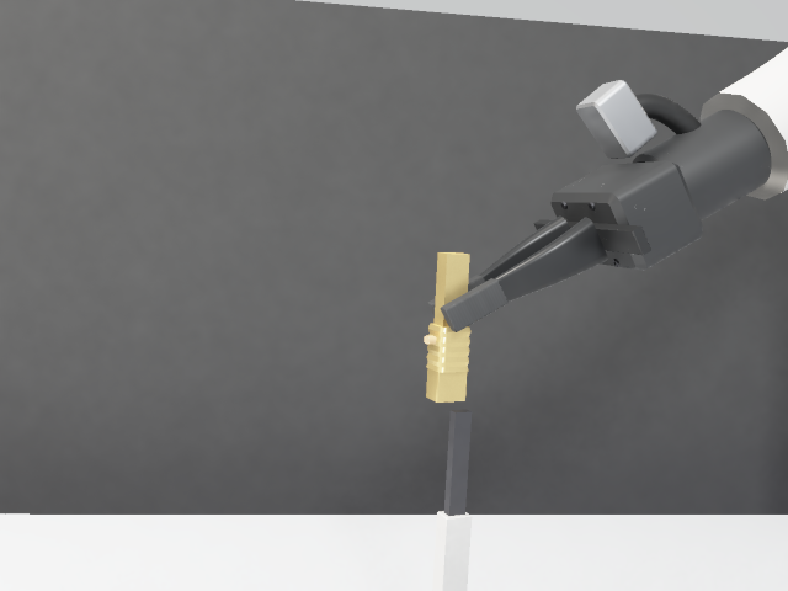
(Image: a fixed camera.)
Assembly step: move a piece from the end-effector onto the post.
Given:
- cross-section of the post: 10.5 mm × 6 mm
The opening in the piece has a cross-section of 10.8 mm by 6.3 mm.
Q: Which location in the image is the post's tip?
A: [461, 411]
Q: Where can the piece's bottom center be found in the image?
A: [445, 399]
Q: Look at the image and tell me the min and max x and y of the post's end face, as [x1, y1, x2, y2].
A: [450, 409, 471, 412]
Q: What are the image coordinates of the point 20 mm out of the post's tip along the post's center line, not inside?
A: [463, 376]
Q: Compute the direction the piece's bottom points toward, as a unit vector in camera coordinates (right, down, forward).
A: [-0.04, 0.99, 0.13]
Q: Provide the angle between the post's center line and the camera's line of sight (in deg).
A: 76.8°
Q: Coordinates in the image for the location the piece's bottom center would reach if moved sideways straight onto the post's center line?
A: [461, 403]
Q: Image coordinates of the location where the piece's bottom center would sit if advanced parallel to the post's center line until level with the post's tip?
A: [445, 407]
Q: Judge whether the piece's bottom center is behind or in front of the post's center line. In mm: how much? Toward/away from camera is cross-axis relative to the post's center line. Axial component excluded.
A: Can't tell exactly from this view: somewhere between 1.0 mm in front and 12.0 mm behind. I'd look again from closer, or from another side.
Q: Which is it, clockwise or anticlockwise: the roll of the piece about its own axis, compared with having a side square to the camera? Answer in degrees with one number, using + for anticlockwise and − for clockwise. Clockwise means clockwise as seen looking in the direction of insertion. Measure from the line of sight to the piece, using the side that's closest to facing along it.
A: 28.6
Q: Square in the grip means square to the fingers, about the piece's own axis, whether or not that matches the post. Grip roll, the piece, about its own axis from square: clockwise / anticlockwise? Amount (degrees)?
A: Anticlockwise, 9.3°
